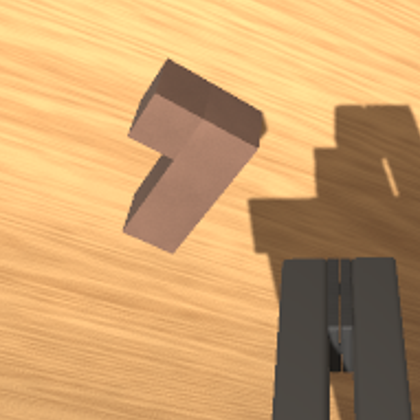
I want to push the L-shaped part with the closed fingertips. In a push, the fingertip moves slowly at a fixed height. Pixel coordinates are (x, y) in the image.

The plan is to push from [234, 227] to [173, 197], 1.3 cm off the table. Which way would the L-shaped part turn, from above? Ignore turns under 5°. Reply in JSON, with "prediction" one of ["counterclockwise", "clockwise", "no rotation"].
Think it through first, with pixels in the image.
In the image, it goes mostly left.
The center of mass is at [187, 160].
The push's line passes below the center of mass.
Pushing left, below the center of mass, turns it clockwise.
Answer: {"prediction": "clockwise"}
